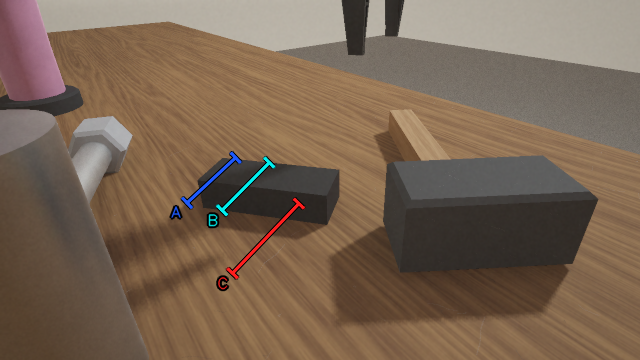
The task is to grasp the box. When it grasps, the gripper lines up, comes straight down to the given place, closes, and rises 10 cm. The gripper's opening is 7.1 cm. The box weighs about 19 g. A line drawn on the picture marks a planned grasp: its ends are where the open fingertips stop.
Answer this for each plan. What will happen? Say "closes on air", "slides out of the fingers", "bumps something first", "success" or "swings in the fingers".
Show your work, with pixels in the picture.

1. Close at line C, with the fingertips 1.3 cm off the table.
Open fingertips: [232, 273] and [298, 203]
Way in: a finger hits the box at [293, 189].
Answer: bumps something first
